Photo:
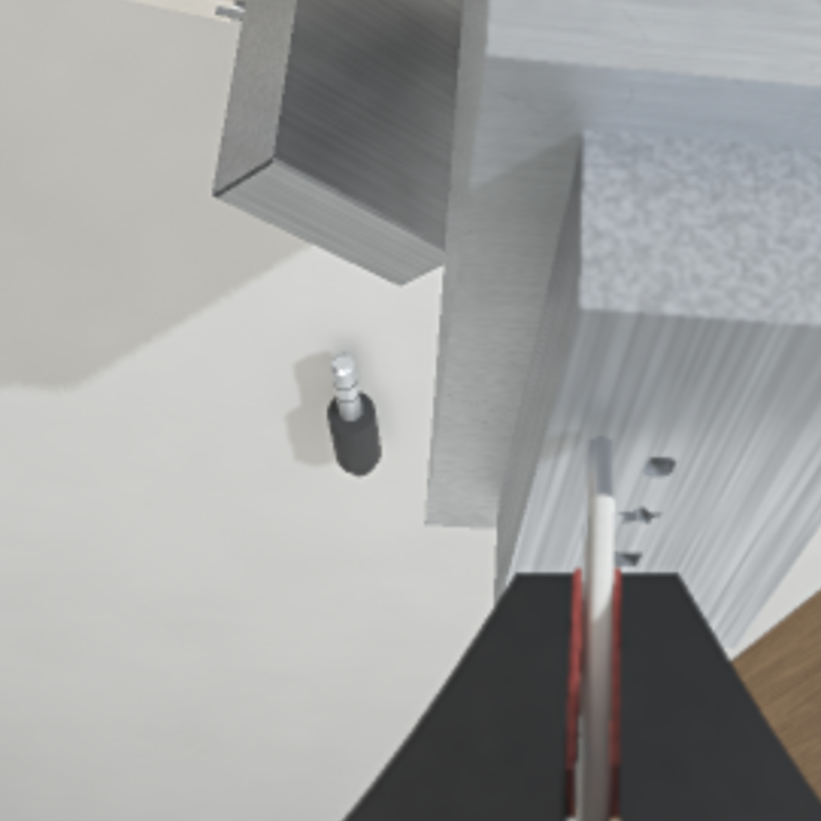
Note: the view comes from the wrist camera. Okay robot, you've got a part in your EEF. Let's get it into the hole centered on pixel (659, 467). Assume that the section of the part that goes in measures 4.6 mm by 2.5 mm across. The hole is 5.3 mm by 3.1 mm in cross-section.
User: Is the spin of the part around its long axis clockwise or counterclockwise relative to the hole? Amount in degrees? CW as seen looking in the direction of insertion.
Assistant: Hard to tell from this view: somewhere between 12° clockwise and 18° counterclockwise. I'd look again from closer, or from another side.
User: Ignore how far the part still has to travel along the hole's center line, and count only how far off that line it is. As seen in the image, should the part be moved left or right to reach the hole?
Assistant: Right
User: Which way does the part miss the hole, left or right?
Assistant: left
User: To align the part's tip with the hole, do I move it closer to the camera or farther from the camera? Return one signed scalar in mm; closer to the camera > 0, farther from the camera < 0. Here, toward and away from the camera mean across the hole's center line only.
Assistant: -9.3
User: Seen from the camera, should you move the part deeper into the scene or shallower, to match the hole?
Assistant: Deeper
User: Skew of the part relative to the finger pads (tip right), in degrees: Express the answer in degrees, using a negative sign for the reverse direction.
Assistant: 0
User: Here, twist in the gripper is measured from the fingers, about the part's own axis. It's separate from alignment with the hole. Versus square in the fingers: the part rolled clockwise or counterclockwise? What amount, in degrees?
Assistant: Hard to tell from this view: somewhere between 18° clockwise and 12° counterclockwise. I'd look again from closer, or from another side.
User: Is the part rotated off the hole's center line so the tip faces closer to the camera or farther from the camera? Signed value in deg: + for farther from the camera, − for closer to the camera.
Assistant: 8
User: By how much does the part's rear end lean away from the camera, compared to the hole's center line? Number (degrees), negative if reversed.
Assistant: -8
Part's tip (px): (600, 448)
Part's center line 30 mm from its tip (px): (594, 752)
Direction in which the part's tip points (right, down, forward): [0.01, -0.74, 0.67]
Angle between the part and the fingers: 19°
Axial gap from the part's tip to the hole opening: 2.1 mm
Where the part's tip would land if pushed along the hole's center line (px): (600, 429)
